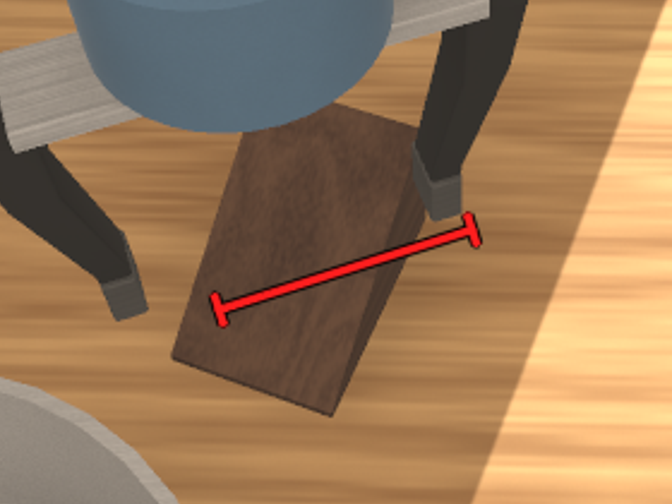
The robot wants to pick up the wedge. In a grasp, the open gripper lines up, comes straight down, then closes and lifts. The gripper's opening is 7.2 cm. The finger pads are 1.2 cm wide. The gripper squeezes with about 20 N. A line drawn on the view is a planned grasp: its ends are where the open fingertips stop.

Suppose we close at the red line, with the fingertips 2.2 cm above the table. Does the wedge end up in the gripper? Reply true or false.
false
